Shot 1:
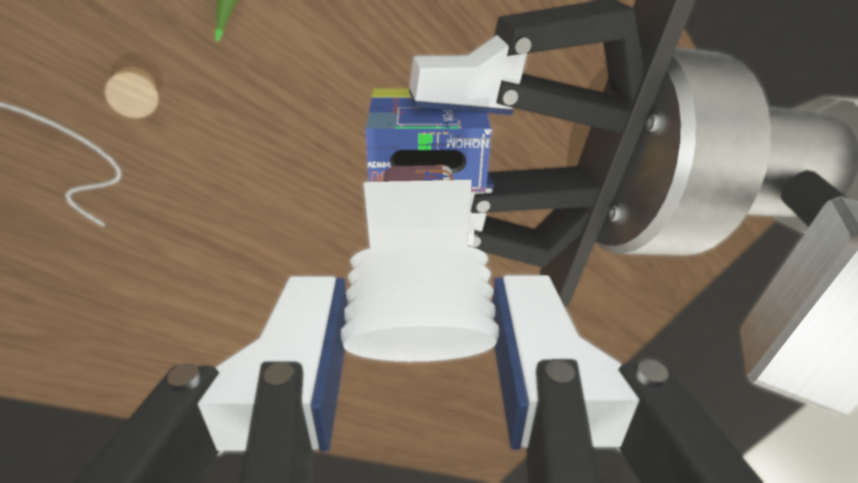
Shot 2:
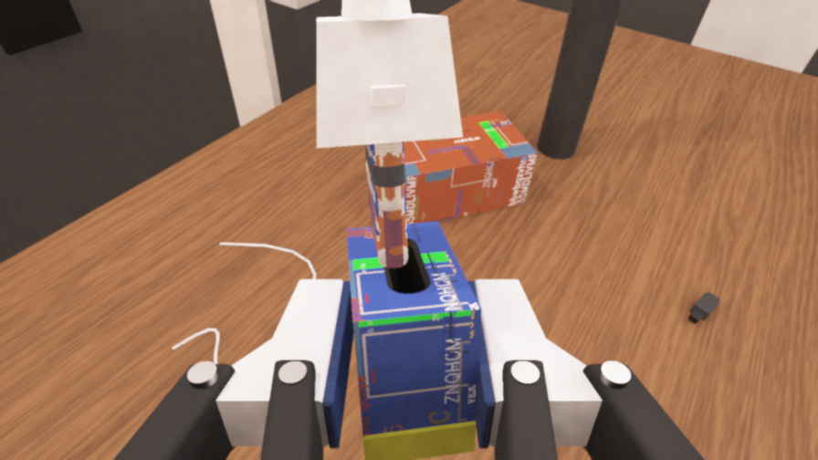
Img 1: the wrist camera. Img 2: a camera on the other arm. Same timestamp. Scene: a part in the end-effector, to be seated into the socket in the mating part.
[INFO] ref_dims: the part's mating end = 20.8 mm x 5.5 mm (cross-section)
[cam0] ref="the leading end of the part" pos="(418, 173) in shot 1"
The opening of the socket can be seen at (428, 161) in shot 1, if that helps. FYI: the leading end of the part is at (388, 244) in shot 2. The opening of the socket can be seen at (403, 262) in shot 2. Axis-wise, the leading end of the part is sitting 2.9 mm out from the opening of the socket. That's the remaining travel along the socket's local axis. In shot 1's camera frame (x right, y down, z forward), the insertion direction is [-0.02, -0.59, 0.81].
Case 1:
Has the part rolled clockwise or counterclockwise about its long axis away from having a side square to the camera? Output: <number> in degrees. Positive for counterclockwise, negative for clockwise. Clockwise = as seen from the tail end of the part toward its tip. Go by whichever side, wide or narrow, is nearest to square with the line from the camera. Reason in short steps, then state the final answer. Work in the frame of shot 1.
Across its tip, its midline runs from (386, 174) to (450, 172)
Square to the camera, that would run from (386, 173) to (450, 173)
So it's rolled about 1° counterclockwise
Answer: +1
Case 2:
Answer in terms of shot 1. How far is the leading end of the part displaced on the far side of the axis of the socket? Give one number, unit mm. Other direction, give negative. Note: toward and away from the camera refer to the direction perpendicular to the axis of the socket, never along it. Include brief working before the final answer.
Shot 1: tip at (418, 173), socket at (428, 161)
Shot 2: tip at (388, 244), socket at (403, 262)
Let g be the gap along the axis, d the offset away from shot 1's camera, and s the offset to the right in shot 1
s ≈ -3.1 mm
In shot 1 it looks 3.5 mm out along the axis: 0.46 g + 0.89 d + 0.02 s = 3.5
In shot 2 it looks 3.8 mm out along the axis: 0.88 g - 0.06 d - 0.48 s = 3.8
Solving: g = 2.8 mm, d = 2.6 mm
Answer: +2.6
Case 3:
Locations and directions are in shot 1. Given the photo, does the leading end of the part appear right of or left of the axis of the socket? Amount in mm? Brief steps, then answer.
Tip at (418, 173), socket at (428, 161)
Gap along the axis ≈ 2.9 mm
Pushed straight in, it lands at (418, 169)
Its miss has a component of 10.0 px left
Scale that way ≈ 3.26 px/mm
Offset = 10.0 / 3.26 = 3.1 mm
Answer: 3.1 mm left
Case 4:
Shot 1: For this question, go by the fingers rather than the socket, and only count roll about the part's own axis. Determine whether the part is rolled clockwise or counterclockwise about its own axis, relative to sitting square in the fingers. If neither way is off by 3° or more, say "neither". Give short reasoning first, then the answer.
Across its tip, its midline runs from (386, 174) to (450, 172)
Square in the fingers, that would run from (386, 173) to (450, 173)
So it's rolled about 1° counterclockwise
Answer: neither
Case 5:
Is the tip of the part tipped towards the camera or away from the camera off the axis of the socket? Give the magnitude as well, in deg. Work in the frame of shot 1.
1° towards
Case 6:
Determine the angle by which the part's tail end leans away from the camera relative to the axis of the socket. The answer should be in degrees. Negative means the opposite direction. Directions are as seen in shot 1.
+1
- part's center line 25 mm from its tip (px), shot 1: (418, 220)
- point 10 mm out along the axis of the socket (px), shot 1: (428, 177)
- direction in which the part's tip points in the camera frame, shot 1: [-0.02, -0.60, 0.80]
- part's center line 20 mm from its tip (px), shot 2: (382, 147)
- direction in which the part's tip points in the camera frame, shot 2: [0.03, 0.90, 0.43]
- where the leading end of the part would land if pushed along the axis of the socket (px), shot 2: (388, 256)
